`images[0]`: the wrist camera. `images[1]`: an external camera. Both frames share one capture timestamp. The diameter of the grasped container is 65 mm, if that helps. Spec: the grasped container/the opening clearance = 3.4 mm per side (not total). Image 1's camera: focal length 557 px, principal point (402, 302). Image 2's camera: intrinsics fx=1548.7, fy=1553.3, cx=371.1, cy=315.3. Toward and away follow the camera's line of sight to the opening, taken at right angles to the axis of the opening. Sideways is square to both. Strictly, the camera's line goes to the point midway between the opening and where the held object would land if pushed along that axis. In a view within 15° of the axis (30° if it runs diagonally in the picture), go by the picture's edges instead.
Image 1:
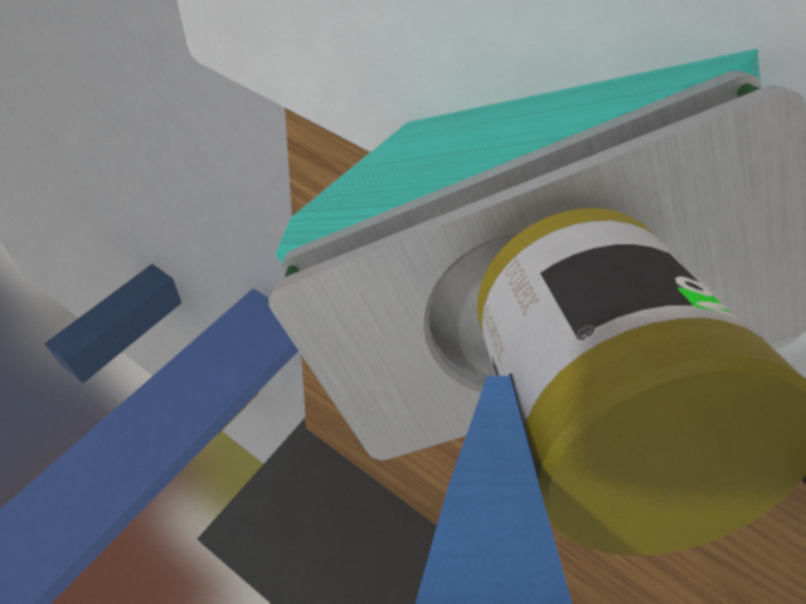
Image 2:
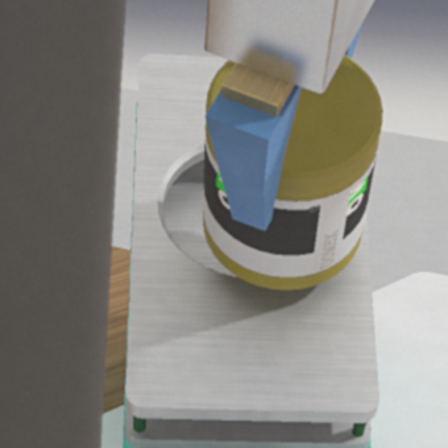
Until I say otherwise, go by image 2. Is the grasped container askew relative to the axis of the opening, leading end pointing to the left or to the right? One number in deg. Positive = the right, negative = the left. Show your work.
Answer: Leading end at (282, 225)
50 mm back along its center line: (290, 150)
If it were straight, that would be at (294, 143)
The difference has a component of 3.0 px to the left
At about 2.63 px/mm, that's 3.0 / 2.63 = 1.1 mm
Its rear end leans asin(1.1 / 50) = 1° that way, so its leading end points to the right
=> +1

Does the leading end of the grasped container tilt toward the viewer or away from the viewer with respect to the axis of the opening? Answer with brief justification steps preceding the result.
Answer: Leading end at (282, 225)
50 mm back along its center line: (290, 150)
If it were straight, that would be at (294, 143)
The difference has a component of 7.2 px toward the viewer
At about 1.97 px/mm, that's 7.2 / 1.97 = 3.7 mm
Its rear end leans asin(3.7 / 50) = 4° that way, so its leading end points away from the viewer
=> away

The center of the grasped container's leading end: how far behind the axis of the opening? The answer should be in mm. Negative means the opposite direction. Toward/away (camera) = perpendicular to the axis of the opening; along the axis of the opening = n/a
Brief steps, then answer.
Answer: Image 2: leading end at (282, 225), opening at (248, 205)
Image 1: leading end at (569, 294), opening at (524, 322)
Let g be the gap along the axis, d the offset away from image 2's camera, and s the offset to the right in image 2
s ≈ 14.8 mm
In image 2 it looks -6.3 mm out along the axis: 0.64 g + 0.77 d - 0.01 s = -6.3
In image 1 it looks 17.4 mm across the axis (right is positive): -1.0 d + 0.07 s = 17.4
Solving: g = 10.1 mm, d = -16.4 mm
=> -16.4
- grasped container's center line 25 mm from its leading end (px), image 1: (596, 337)
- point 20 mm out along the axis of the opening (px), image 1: (534, 355)
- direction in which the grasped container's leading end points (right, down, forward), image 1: [-0.08, -0.54, 0.84]
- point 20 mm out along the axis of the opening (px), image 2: (252, 174)
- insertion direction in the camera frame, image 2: [-0.14, 0.58, 0.81]
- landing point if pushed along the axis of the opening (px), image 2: (280, 240)
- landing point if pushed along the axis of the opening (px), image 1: (562, 278)
